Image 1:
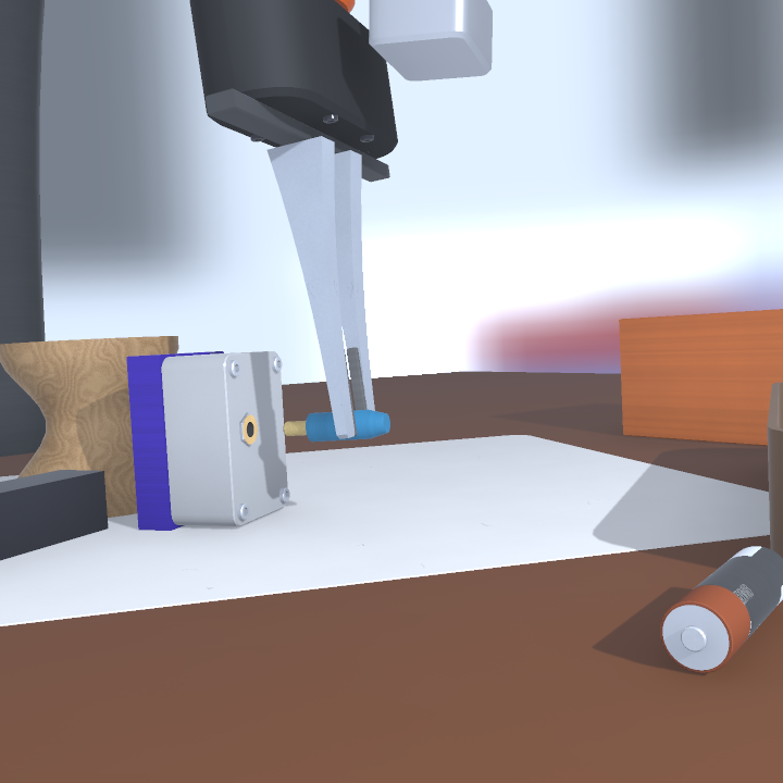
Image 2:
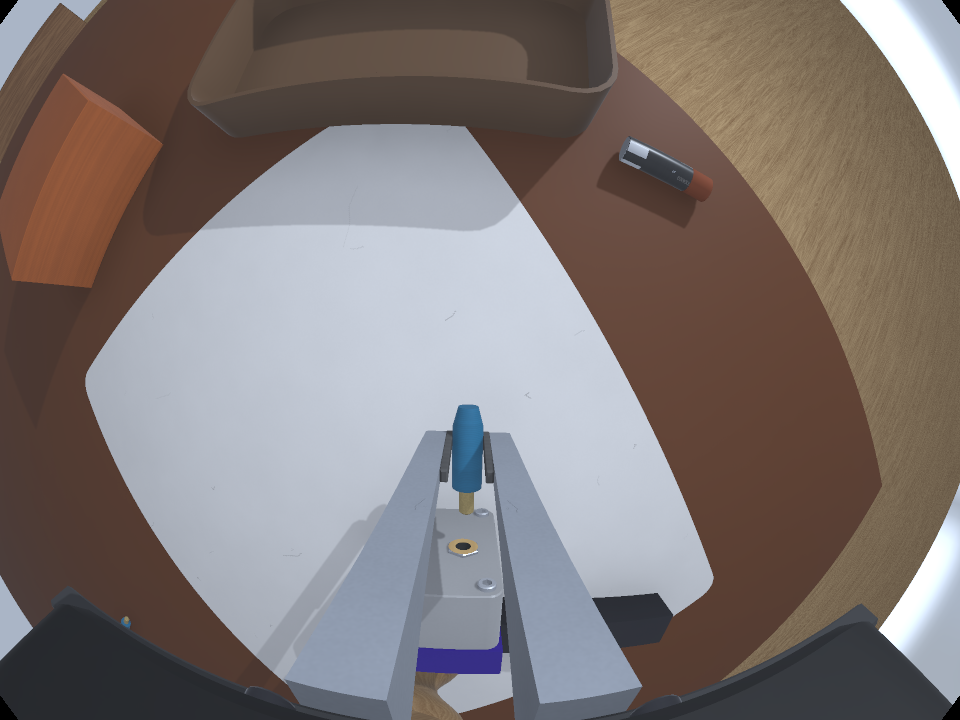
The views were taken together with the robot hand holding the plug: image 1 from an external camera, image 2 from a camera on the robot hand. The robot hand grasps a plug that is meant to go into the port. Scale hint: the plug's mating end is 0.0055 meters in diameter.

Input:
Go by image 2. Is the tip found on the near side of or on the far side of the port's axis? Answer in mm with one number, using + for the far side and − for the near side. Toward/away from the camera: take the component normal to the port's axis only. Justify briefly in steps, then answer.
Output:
Image 2: tip at (466, 512), port at (463, 546)
Image 1: tip at (285, 429), port at (250, 429)
Let g be the gap along the axis, d the offset away from image 2's camera, and s the offset to the right in image 2
s ≈ 0.9 mm
In image 2 it looks 12.9 mm out along the axis: 0.84 g + 0.54 d = 12.9
In image 1 it looks 0.0 mm across the axis (down is positive): 0.99 d + 0.11 s = 0.0
Solving: g = 15.4 mm, d = -0.1 mm
Answer: -0.1
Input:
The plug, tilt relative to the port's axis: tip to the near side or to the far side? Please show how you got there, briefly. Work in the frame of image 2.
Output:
If it were straight, the plug would be seen about 62° from end-on
It's seen about 60° from end-on
Its rear end leans 62 - 60 = 2° to the near side, so its tip points to the far side
Answer: far side
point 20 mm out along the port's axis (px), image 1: (297, 428)
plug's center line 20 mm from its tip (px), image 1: (333, 426)
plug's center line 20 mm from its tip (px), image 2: (467, 463)
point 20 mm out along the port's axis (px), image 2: (464, 501)
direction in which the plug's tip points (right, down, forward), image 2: [-0.03, 0.99, 0.10]
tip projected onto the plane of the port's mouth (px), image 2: (465, 546)
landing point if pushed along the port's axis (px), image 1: (249, 429)
